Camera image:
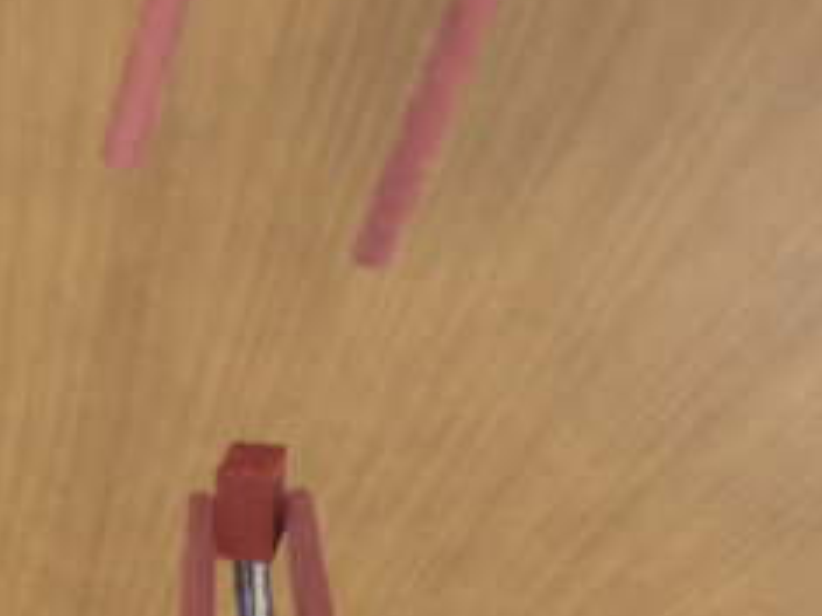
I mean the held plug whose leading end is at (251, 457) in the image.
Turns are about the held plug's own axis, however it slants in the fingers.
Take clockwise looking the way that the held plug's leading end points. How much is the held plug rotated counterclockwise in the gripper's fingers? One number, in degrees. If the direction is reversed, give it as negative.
+13.8
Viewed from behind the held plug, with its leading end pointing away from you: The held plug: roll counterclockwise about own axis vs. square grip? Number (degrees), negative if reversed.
+13.8
